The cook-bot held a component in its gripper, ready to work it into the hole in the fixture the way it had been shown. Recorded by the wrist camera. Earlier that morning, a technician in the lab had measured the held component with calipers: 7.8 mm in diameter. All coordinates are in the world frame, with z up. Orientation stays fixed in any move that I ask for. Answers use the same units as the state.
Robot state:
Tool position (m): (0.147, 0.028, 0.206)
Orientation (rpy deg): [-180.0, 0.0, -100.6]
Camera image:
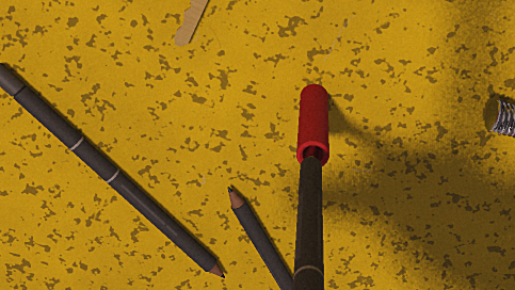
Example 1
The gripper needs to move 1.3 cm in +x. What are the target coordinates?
(0.160, 0.028, 0.206)
